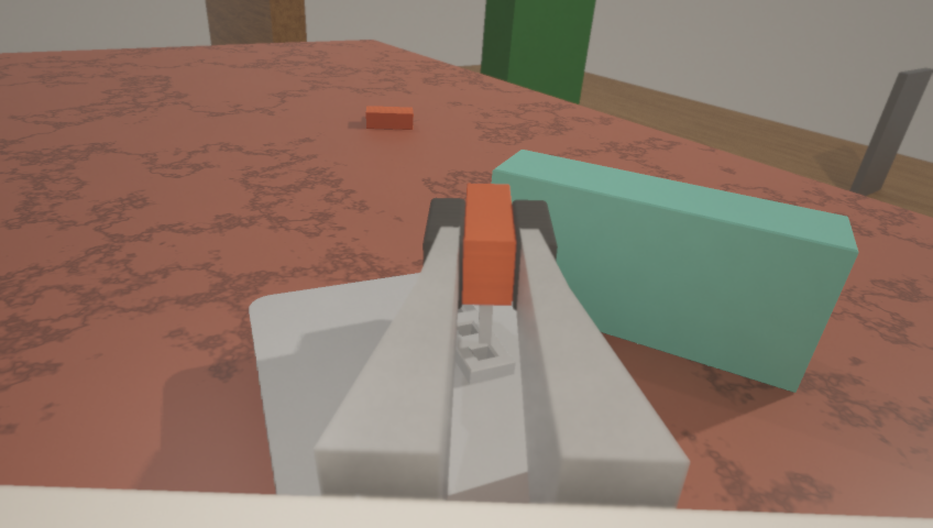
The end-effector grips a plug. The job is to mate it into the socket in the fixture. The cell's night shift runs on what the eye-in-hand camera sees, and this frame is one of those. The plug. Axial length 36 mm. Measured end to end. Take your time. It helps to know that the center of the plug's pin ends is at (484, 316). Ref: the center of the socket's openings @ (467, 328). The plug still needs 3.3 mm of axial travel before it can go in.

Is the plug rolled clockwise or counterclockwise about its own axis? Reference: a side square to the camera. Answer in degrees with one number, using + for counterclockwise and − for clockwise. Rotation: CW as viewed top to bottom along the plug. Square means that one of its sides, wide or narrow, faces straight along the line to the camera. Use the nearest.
+2
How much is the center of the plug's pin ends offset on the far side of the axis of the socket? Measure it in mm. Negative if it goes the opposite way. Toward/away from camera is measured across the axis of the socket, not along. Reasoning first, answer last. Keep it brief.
Bottom at (484, 316), socket at (467, 328)
Gap along the axis ≈ 3.3 mm
Pushed straight in, it lands at (483, 324)
Its miss has a component of 4.9 px farther from the camera
Scale that way ≈ 1.88 px/mm
Offset = 4.9 / 1.88 = 2.6 mm
=> +2.6
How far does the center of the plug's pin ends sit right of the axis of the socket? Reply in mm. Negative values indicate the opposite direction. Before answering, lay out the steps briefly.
Bottom at (484, 316), socket at (467, 328)
Gap along the axis ≈ 3.3 mm
Pushed straight in, it lands at (483, 324)
Its miss has a component of 16.0 px right
Scale that way ≈ 3.23 px/mm
Offset = 16.0 / 3.23 = 5.0 mm
=> +5.0
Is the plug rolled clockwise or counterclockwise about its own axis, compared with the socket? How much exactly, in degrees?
Clockwise, 24°
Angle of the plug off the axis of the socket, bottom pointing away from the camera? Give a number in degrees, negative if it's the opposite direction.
+1
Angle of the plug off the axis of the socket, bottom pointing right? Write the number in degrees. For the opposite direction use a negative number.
+3
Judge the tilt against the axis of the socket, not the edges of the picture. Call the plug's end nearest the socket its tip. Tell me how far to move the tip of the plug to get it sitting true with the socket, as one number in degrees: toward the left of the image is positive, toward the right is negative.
3°
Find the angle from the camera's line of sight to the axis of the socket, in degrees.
54°
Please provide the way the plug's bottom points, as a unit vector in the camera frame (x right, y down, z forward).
[-0.01, 0.87, 0.49]
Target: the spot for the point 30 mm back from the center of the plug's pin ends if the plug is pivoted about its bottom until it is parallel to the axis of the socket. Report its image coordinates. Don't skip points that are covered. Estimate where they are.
(493, 228)
